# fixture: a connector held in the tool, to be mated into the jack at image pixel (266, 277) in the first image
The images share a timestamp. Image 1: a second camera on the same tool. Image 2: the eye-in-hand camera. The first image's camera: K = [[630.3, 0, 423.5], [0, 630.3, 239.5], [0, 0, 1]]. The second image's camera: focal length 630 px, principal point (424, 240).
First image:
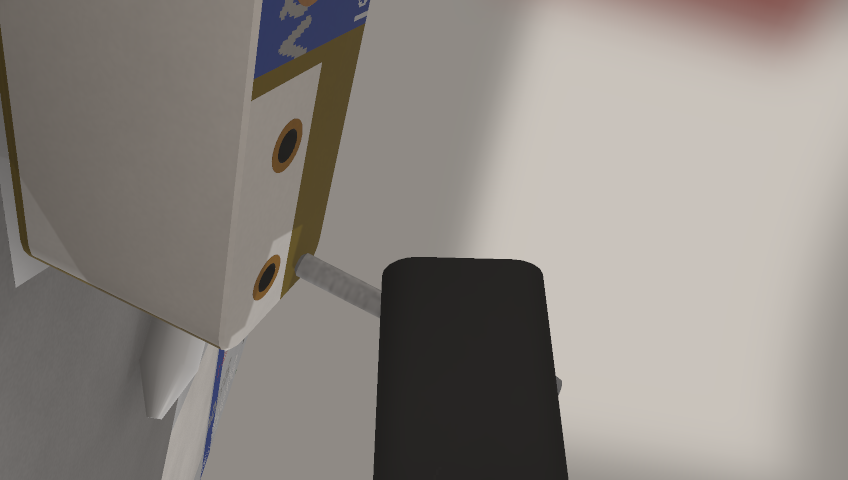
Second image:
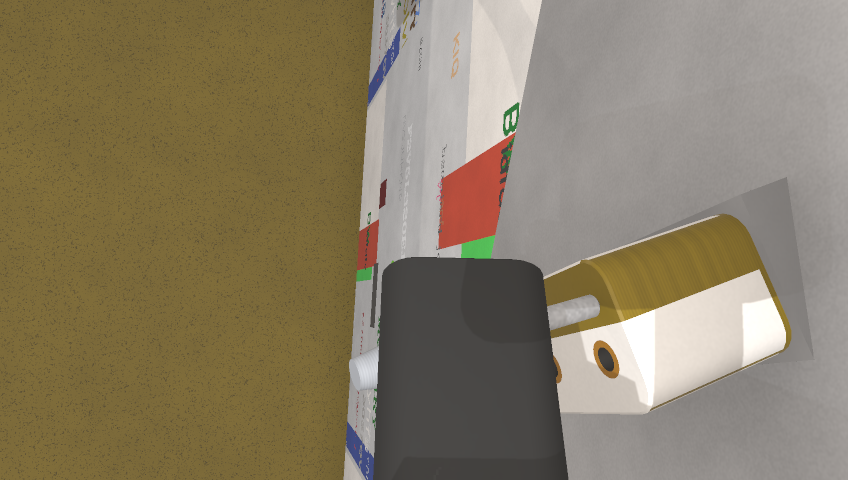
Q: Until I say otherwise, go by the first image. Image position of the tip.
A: (298, 262)
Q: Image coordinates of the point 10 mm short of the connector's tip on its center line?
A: (355, 291)
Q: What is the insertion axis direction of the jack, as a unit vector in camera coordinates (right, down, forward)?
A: [-0.91, -0.40, 0.13]
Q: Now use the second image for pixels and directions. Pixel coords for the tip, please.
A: (594, 305)
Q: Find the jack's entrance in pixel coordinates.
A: (606, 359)
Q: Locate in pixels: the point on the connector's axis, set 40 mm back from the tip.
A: (386, 365)
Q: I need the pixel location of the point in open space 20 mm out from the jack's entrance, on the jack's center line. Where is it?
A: (509, 398)
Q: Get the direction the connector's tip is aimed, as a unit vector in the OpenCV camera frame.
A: [0.89, -0.18, 0.41]
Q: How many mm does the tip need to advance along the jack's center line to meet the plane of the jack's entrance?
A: 0.3 mm
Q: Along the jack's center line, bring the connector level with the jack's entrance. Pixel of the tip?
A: (596, 304)
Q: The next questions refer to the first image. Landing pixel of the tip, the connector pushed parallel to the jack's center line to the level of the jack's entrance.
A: (297, 261)
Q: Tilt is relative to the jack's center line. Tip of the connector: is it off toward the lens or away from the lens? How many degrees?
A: Toward the lens, 6.7°
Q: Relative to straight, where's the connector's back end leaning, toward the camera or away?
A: It's leaning away from the camera.
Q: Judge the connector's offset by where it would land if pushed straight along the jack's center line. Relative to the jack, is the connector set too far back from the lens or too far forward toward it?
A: Too far back from the lens, 9.7 mm.
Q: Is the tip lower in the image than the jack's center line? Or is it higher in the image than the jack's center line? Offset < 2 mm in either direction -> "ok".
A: Higher
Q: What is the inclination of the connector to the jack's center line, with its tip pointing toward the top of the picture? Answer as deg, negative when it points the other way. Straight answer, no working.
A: 2.3
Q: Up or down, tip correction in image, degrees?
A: Down 2.3°
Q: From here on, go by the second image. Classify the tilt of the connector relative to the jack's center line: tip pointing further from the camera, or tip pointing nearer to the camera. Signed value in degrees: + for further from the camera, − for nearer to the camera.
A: 6.5
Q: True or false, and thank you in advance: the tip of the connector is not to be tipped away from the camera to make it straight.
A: True
